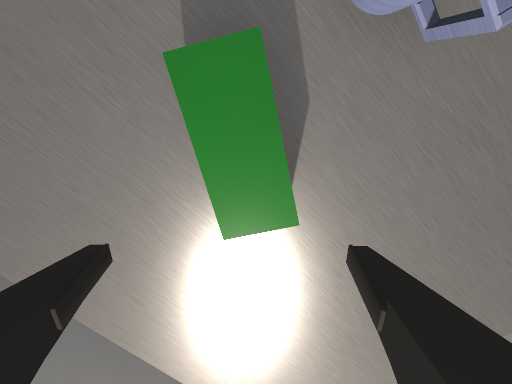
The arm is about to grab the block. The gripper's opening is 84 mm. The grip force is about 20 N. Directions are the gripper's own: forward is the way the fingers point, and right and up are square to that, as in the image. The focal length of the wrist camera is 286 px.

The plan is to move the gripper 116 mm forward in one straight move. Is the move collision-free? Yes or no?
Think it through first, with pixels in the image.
Path of the gripper's tip: [228, 252] to [243, 157]
Height above the table: 177 mm to 61 mm
Nothing is in the way.
Answer: Yes
